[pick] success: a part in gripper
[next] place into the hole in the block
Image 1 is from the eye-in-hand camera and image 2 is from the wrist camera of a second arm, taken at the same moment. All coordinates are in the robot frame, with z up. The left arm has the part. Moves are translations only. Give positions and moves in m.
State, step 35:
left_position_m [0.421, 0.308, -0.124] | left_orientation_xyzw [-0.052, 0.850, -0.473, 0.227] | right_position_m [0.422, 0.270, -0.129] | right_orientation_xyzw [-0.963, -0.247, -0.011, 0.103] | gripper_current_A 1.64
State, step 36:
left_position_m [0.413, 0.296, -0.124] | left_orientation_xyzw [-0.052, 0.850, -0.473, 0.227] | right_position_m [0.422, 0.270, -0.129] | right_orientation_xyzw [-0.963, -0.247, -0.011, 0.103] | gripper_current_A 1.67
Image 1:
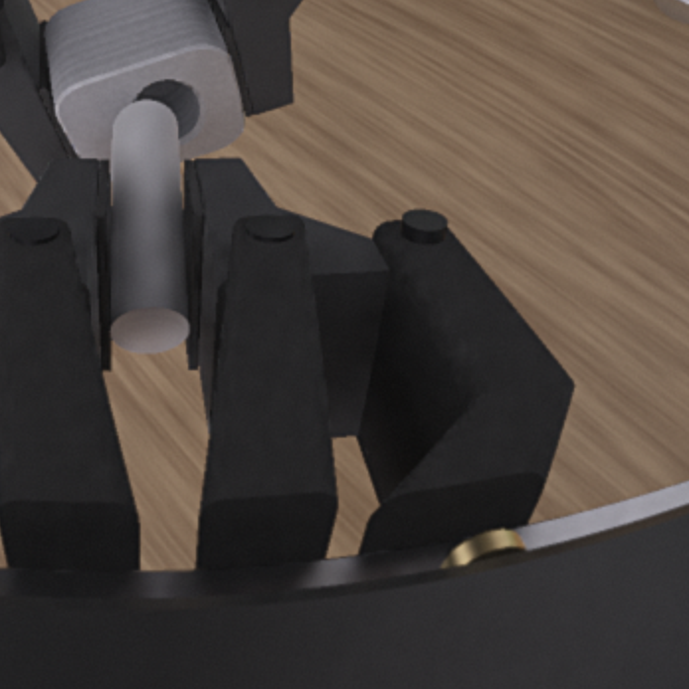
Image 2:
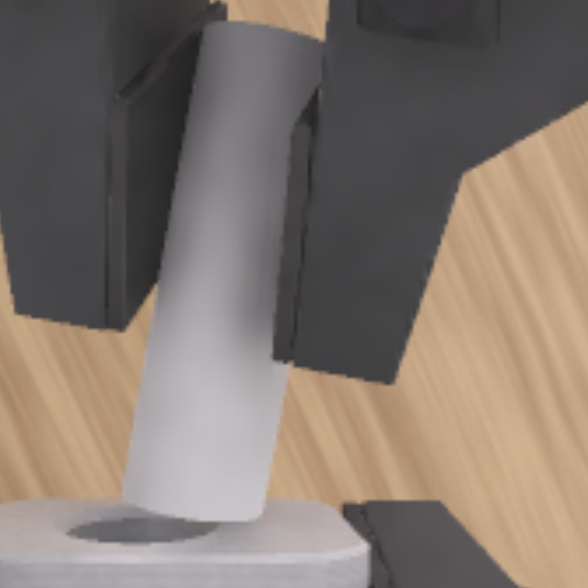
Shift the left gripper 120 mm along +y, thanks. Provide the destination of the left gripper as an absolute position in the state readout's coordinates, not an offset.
[0.413, 0.416, -0.124]
